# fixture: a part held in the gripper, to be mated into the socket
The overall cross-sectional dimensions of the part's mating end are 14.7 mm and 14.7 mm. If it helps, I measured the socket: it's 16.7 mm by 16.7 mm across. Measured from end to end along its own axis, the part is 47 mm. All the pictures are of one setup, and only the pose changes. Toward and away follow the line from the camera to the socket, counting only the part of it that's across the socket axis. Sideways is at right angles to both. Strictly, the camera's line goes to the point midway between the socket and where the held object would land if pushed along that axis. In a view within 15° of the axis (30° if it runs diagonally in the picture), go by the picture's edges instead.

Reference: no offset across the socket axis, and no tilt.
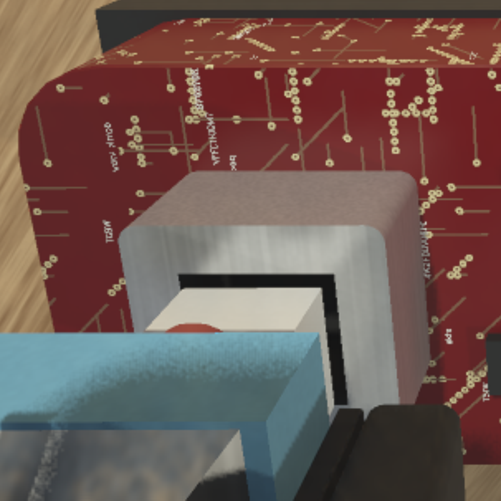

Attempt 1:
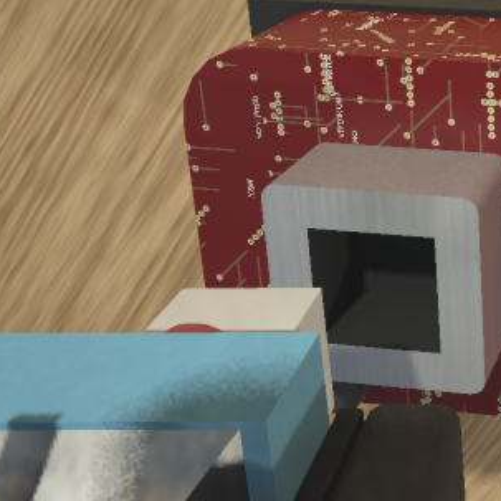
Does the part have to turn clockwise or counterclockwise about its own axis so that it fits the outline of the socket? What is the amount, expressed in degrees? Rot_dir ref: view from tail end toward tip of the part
clockwise, 1°
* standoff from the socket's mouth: 17.0 mm

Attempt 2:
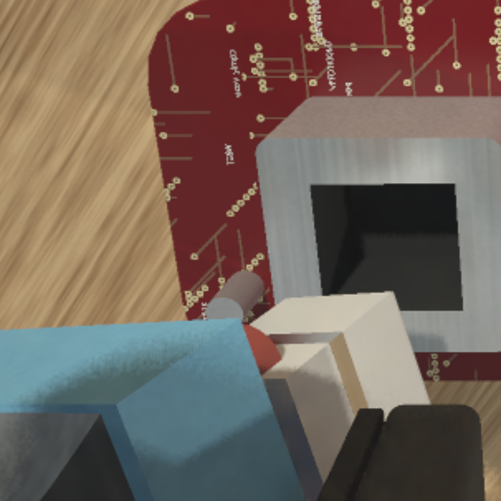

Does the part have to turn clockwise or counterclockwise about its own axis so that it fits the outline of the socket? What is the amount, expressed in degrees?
clockwise, 16°

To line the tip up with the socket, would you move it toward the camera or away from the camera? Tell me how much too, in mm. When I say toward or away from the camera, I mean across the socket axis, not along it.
toward, 5.5 mm
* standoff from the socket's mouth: 10.9 mm

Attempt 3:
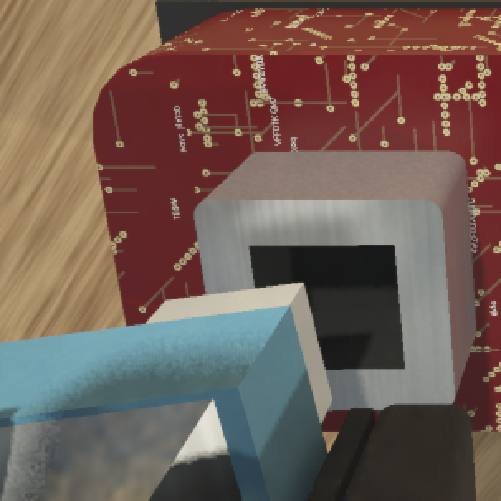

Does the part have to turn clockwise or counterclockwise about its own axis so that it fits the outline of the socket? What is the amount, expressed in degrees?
clockwise, 7°
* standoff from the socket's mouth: 7.6 mm

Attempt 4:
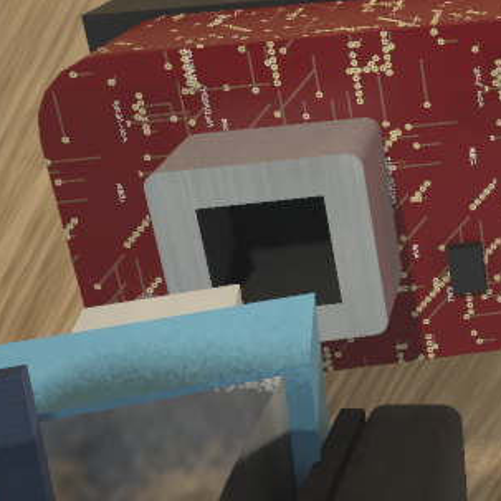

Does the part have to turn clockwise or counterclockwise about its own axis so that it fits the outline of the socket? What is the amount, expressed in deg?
counterclockwise, 3°

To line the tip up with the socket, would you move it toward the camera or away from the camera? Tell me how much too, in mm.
away, 2.1 mm
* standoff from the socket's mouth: 26.5 mm

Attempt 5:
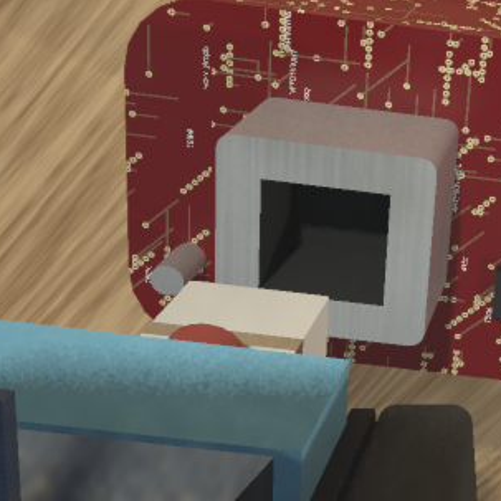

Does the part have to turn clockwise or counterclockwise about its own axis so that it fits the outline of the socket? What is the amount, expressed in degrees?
0°

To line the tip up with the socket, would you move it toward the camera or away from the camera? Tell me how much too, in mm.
away, 0.5 mm
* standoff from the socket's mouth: 21.4 mm

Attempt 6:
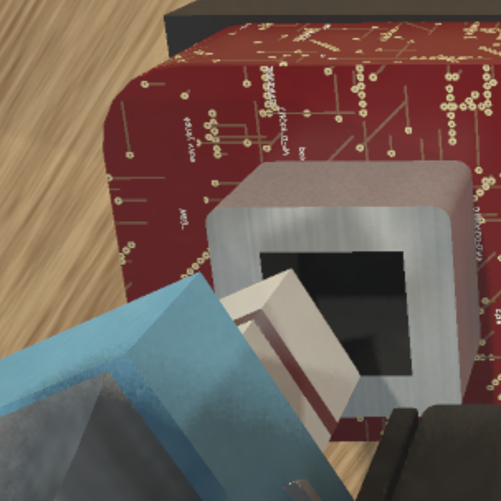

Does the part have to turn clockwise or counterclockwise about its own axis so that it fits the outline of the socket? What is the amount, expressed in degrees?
clockwise, 25°
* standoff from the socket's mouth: 8.7 mm

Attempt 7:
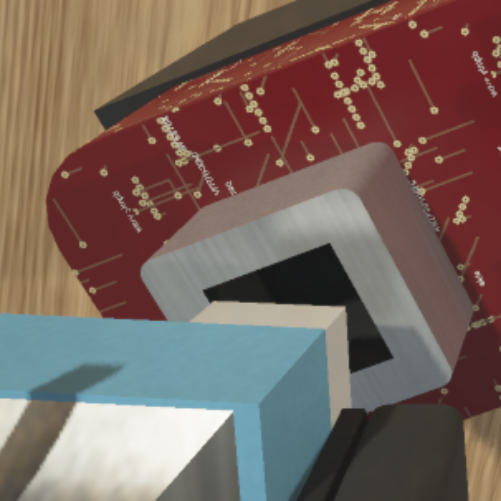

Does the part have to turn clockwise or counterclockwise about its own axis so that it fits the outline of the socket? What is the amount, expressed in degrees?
counterclockwise, 22°

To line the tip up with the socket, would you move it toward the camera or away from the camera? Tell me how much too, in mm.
away, 1.8 mm
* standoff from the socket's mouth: 8.3 mm
